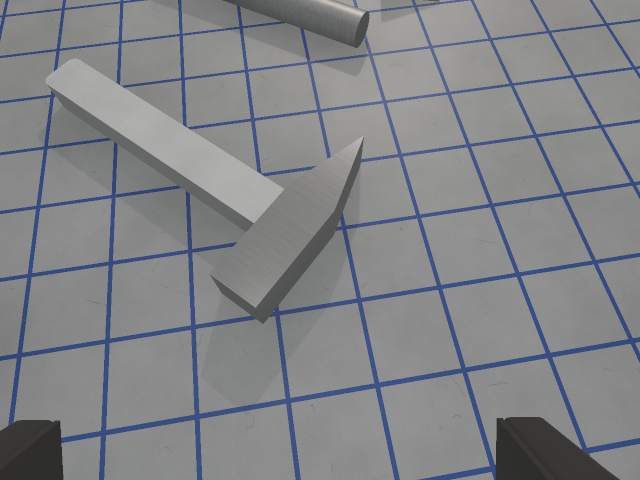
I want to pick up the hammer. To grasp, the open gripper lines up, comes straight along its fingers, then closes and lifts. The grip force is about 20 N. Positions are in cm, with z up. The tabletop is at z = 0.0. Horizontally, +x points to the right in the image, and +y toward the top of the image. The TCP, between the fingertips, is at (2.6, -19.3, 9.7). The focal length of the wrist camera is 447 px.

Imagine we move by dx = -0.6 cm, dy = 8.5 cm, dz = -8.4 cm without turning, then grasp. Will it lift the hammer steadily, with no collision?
Yes.
